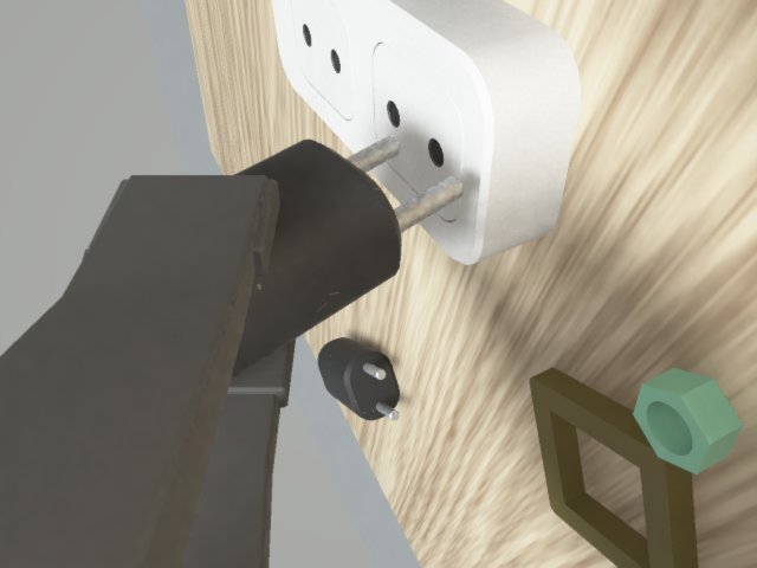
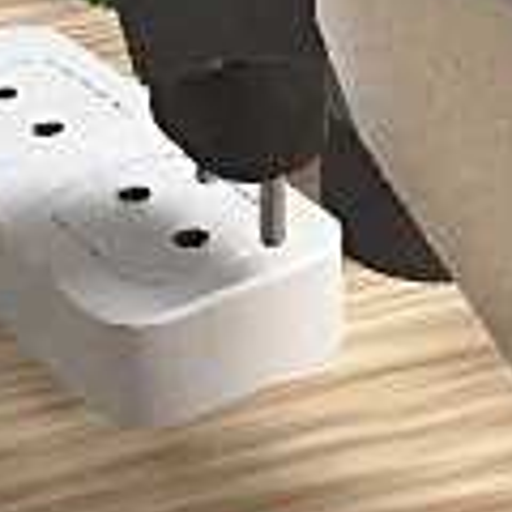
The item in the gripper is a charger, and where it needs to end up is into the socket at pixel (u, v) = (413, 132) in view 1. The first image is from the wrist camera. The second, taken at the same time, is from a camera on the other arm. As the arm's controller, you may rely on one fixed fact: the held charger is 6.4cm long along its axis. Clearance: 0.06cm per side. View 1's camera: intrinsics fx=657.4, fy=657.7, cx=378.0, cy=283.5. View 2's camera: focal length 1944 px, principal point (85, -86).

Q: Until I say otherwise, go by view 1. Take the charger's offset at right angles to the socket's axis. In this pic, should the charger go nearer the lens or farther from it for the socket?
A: Farther
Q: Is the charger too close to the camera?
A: Yes.
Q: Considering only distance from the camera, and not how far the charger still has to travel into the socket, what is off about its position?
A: It is too close to the camera
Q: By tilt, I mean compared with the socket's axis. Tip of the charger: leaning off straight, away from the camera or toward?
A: Away
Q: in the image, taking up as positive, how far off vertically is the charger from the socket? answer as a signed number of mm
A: -6.9 mm
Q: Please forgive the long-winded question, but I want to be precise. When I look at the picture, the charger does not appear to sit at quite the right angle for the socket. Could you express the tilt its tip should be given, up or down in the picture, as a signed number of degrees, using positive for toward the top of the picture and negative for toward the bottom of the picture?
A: -9°
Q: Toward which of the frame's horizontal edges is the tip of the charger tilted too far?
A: Toward the top edge
